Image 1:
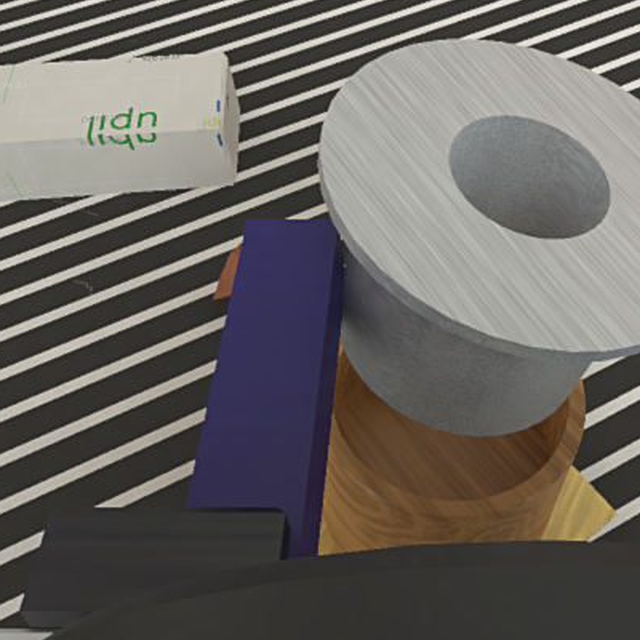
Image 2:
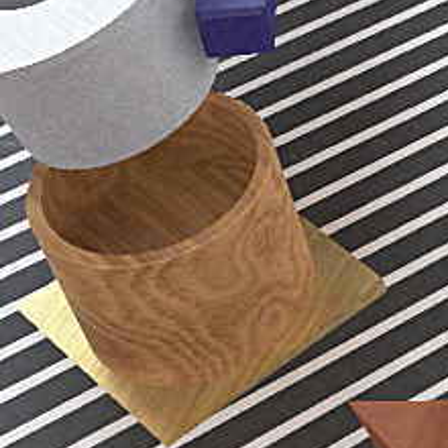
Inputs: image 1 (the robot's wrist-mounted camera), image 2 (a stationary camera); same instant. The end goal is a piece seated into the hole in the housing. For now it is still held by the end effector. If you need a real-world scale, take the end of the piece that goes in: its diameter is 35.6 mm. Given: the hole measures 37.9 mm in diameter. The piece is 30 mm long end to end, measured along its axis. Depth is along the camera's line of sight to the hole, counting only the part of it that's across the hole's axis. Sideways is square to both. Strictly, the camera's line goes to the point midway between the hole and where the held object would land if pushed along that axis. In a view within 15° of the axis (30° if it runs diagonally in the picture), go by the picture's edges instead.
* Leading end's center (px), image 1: (462, 322)
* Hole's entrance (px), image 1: (451, 390)
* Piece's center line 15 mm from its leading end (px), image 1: (493, 255)
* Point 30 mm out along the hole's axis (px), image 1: (469, 267)
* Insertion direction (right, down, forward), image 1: [-0.08, 0.64, 0.77]
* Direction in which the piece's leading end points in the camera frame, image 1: [-0.25, 0.61, 0.76]
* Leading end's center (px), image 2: (119, 90)
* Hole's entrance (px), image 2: (150, 172)
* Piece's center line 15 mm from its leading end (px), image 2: (78, 30)
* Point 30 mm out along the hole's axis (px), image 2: (101, 55)
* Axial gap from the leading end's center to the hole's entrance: 20 mm
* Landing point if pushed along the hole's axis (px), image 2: (151, 167)
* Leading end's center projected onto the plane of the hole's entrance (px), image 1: (451, 397)
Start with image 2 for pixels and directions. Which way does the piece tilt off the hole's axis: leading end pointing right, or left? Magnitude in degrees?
9 degrees right
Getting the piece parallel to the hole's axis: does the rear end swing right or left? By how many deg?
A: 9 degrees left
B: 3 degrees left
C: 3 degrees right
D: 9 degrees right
D
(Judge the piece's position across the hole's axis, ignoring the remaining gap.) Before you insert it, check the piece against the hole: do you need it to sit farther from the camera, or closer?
Closer
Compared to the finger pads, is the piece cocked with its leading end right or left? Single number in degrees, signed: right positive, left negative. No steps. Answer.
15
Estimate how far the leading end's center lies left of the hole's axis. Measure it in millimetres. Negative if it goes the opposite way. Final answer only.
-1
